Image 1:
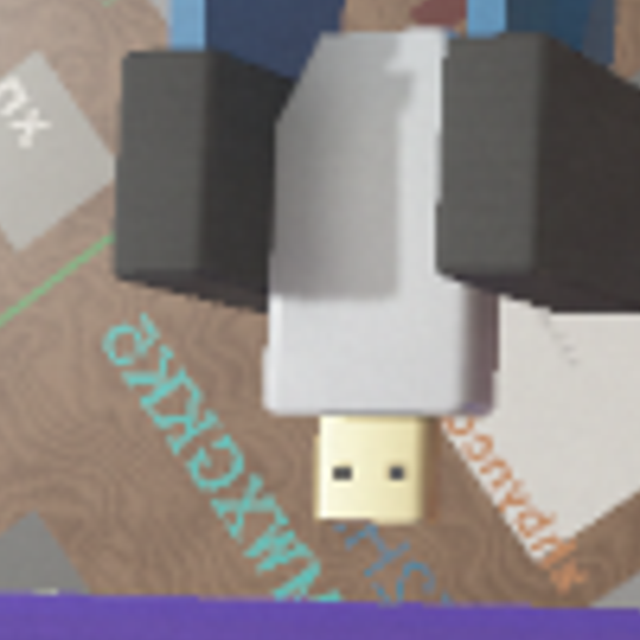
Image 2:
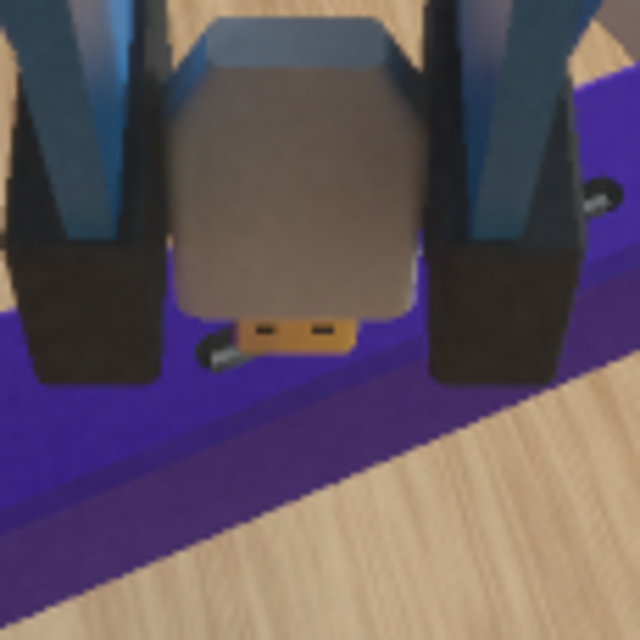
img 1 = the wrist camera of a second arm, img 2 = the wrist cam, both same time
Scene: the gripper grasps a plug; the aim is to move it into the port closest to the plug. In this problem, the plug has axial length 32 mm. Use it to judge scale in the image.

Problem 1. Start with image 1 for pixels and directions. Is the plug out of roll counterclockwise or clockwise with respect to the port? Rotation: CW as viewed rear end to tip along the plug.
Clockwise
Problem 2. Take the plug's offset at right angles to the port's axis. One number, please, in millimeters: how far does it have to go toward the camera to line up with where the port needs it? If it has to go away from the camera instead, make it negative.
+4 mm
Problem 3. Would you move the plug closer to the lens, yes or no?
Yes
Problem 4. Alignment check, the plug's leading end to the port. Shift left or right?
Right
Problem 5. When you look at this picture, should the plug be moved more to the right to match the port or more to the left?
right
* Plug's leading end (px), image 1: (376, 524)
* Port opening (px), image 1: (393, 603)
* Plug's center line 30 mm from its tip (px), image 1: (390, 61)
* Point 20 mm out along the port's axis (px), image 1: (403, 284)
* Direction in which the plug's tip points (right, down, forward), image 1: [-0.03, 1.00, 0.03]
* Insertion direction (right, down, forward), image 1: [-0.03, 1.00, 0.03]
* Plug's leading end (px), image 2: (293, 338)
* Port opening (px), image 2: (255, 336)
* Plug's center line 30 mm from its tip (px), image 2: (296, 60)
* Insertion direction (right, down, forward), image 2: [-0.01, 0.55, 0.83]
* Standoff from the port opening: 5 mm
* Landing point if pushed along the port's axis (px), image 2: (293, 374)
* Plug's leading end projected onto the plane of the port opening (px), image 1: (374, 602)
